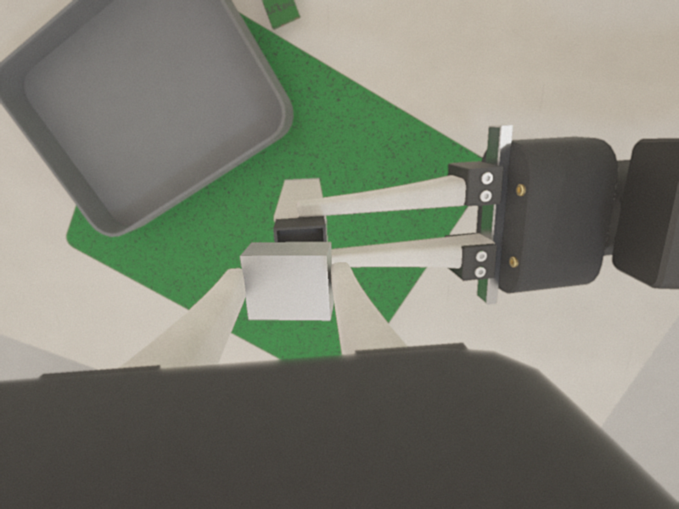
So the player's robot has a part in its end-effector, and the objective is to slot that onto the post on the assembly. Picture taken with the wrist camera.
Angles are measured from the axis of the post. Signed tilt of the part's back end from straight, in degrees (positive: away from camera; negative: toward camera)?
+3°
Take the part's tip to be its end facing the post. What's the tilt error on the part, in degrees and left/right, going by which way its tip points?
9° right
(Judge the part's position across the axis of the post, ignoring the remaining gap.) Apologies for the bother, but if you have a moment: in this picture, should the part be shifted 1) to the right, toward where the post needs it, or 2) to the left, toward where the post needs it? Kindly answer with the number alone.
1
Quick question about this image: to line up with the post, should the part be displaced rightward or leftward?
It should be displaced rightward.
